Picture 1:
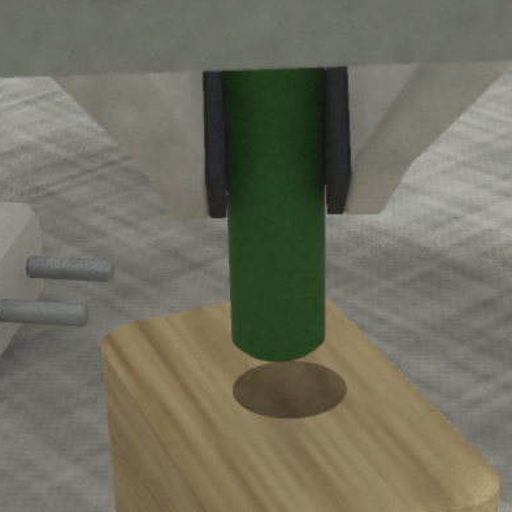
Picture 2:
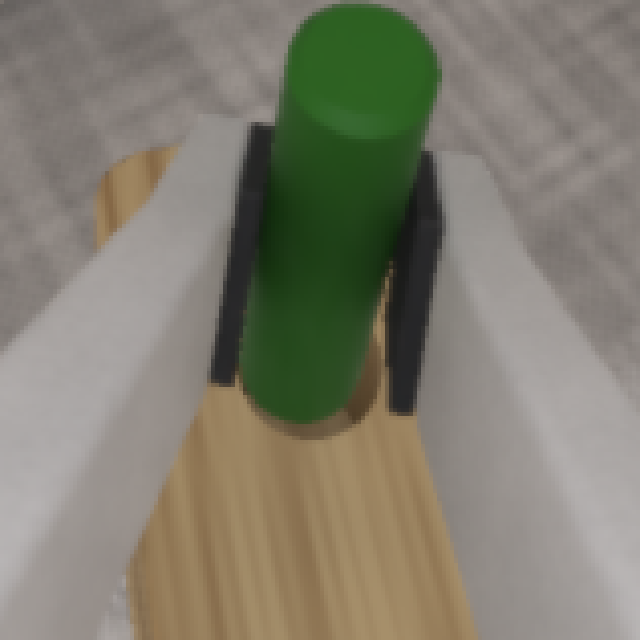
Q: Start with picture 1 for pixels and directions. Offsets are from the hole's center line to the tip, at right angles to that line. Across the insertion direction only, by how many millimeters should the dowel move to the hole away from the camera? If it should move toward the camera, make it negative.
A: +5 mm

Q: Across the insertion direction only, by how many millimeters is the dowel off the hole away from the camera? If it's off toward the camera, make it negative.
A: -5 mm

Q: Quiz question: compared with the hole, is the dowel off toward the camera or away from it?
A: Toward it

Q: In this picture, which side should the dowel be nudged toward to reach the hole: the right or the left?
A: It should be nudged toward the right.
